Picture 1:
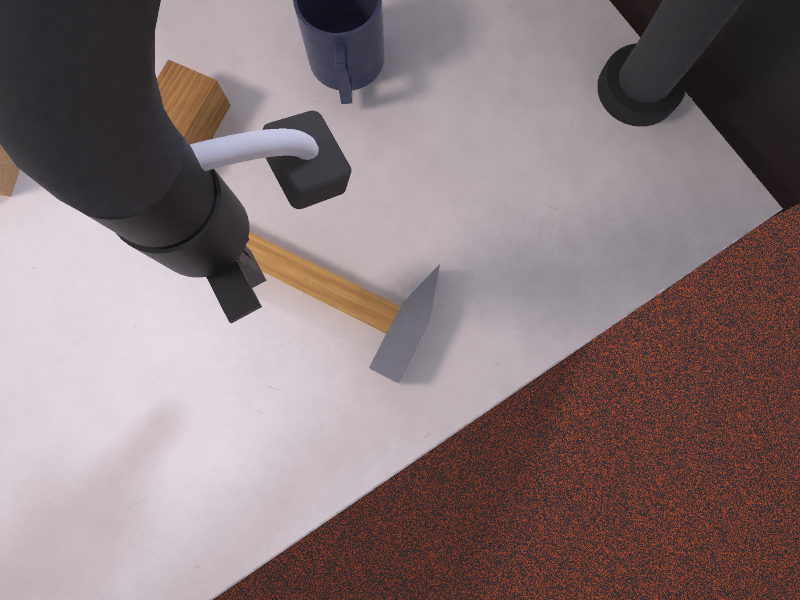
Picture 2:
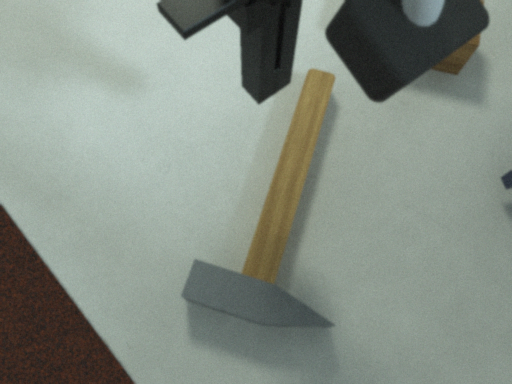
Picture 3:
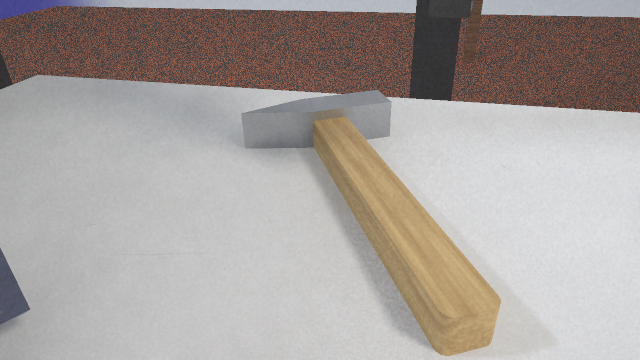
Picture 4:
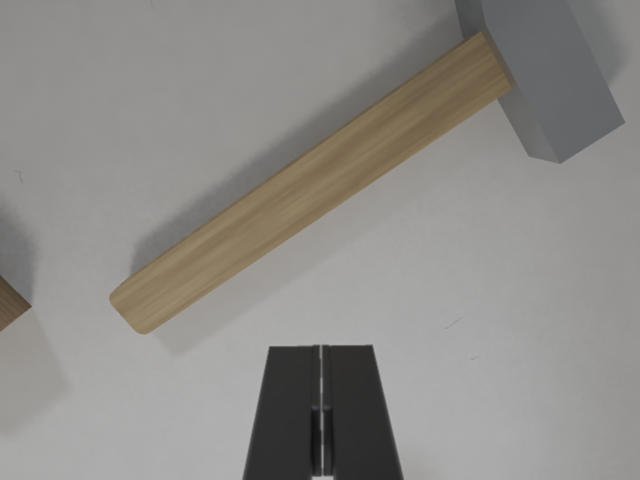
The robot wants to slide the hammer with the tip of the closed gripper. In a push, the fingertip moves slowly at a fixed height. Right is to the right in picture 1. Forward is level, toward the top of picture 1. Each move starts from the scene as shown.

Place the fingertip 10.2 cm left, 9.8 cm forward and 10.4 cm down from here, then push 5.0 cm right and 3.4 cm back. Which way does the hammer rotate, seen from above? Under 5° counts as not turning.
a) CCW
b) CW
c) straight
c

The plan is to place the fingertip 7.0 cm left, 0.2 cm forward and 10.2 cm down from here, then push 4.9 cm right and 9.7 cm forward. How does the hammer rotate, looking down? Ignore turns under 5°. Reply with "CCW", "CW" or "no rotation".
CW

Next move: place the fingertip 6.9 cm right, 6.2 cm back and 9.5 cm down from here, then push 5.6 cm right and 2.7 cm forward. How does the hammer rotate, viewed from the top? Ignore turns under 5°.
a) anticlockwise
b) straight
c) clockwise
a

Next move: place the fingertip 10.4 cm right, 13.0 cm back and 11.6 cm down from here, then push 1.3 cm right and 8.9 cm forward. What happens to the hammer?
It slides along with almost no turn.

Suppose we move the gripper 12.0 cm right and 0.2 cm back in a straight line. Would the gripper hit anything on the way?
No.

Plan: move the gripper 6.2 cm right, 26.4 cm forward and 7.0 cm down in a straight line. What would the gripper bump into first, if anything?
The mug

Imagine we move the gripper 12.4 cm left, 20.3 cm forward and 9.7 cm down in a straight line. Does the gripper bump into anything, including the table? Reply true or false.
true
